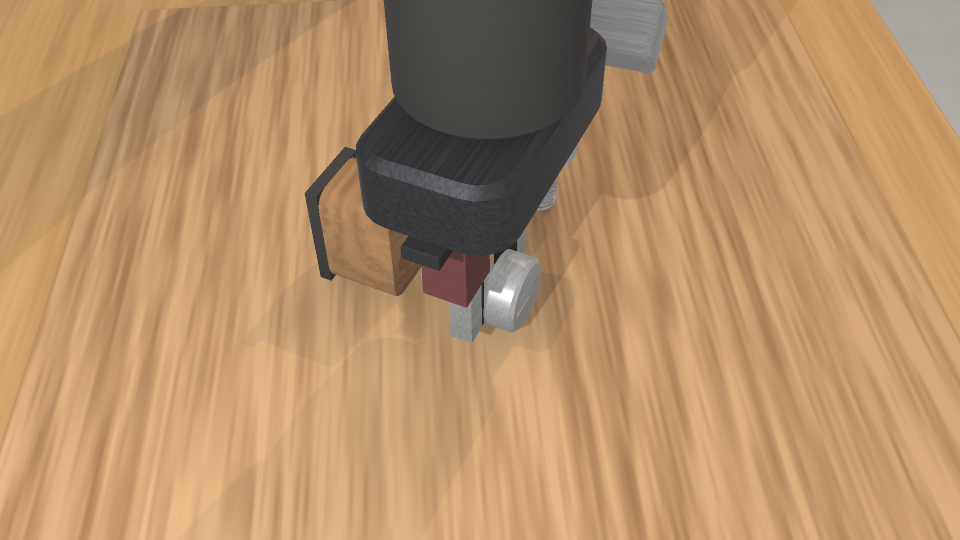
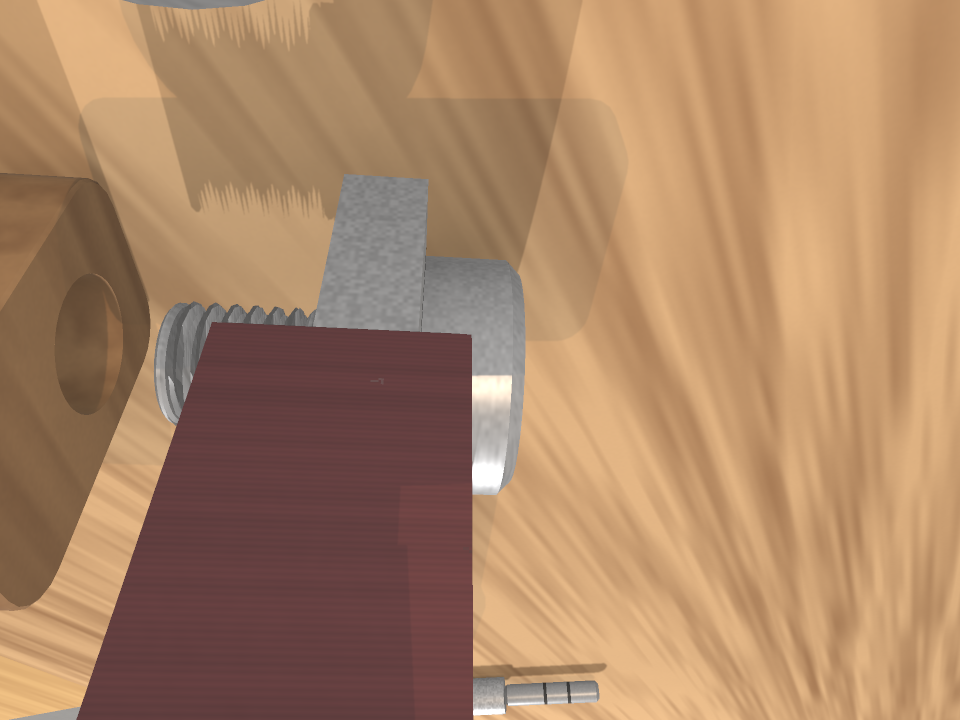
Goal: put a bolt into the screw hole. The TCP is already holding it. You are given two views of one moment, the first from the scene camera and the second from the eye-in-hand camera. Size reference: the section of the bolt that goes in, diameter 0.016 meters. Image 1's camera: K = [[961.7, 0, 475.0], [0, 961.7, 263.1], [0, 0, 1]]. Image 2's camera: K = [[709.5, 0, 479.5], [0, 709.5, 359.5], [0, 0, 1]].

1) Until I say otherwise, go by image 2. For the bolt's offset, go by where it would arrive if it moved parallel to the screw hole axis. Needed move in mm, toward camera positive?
1.3 mm
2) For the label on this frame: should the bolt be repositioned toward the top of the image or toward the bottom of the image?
Top
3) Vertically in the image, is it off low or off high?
Low
